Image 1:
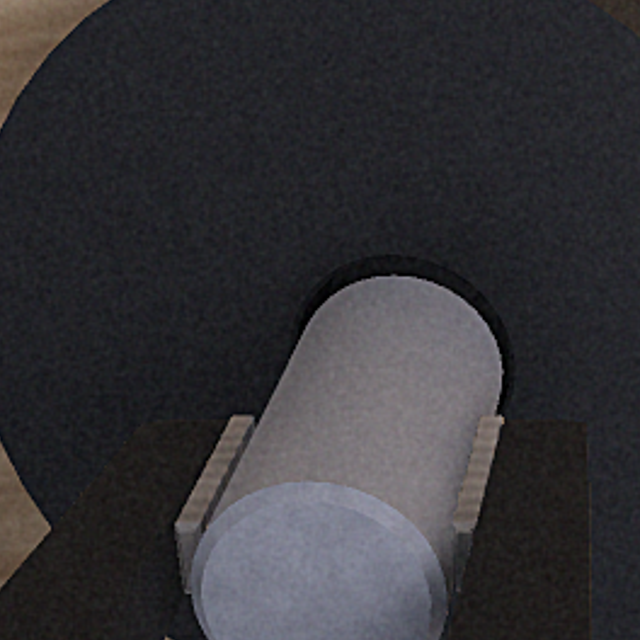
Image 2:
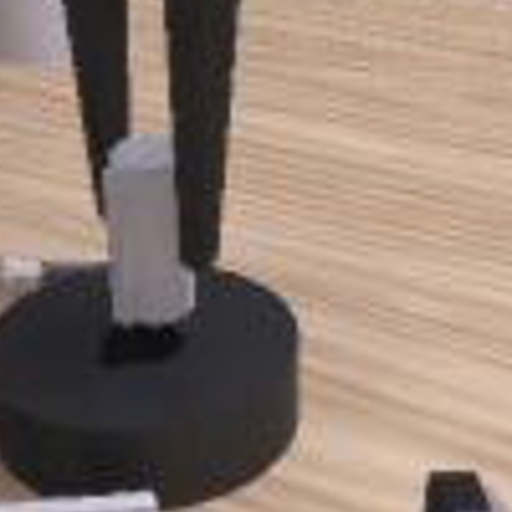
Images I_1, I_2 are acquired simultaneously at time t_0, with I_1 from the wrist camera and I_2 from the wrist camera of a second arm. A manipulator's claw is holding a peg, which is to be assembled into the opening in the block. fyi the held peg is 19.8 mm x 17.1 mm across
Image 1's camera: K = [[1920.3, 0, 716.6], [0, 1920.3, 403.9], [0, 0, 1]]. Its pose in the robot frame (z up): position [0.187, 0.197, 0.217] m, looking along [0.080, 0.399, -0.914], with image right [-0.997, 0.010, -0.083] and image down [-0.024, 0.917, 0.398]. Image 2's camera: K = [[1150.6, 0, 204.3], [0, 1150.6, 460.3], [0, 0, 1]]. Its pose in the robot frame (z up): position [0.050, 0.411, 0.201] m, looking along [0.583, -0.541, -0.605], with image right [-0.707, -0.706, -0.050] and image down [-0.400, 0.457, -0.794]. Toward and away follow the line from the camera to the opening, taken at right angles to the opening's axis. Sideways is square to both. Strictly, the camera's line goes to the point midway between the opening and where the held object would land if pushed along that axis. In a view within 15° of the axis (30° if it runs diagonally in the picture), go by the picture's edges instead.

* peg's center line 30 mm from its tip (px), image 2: [151, 188]
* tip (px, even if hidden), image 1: [402, 365]
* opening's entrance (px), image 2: [142, 340]
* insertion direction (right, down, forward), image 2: [0.05, 0.79, 0.61]
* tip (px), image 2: [157, 305]
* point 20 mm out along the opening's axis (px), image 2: [135, 264]
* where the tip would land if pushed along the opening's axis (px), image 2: [160, 338]

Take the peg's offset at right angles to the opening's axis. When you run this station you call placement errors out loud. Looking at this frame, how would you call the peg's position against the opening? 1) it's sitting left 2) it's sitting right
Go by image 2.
2

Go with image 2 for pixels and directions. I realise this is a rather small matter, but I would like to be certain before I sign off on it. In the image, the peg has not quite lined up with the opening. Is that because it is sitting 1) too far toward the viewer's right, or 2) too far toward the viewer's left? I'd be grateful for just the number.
1

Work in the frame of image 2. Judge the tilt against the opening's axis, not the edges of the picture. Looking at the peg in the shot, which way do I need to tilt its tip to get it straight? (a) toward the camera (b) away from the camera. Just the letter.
a
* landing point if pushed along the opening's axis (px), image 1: [425, 328]
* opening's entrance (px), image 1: [401, 363]
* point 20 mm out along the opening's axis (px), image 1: [343, 458]
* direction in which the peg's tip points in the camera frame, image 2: [0.01, 0.74, 0.67]
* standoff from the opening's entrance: 8.7 mm

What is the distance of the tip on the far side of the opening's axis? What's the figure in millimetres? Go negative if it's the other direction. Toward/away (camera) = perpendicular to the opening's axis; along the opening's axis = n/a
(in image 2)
+0.4
